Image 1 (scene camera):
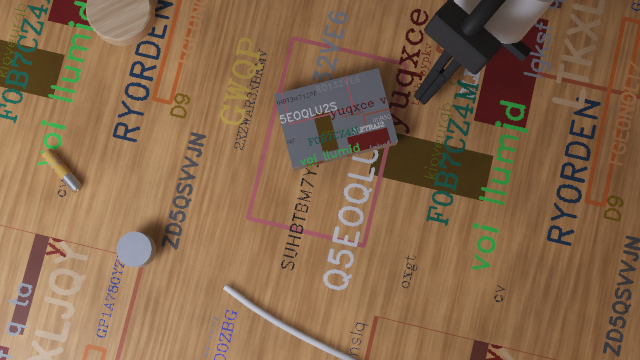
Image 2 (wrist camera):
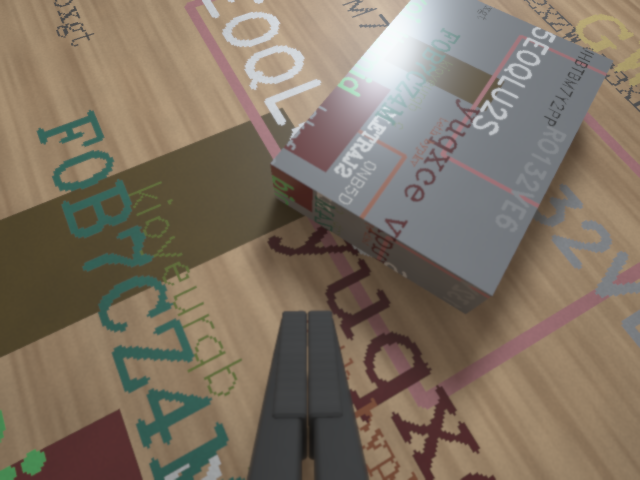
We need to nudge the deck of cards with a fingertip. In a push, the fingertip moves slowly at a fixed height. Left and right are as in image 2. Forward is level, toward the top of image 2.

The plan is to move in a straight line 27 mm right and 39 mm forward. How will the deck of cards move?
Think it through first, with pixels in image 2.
The push goes from (307, 328) to (399, 197).
In image 2, it goes mostly up.
The center of mass is at (445, 128).
The push's line passes through the center of mass.
Pushing up, through the center of mass, slides it with almost no turn.
Answer: It slides along with almost no turn.

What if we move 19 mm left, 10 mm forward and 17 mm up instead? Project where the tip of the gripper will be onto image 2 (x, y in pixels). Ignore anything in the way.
(223, 267)
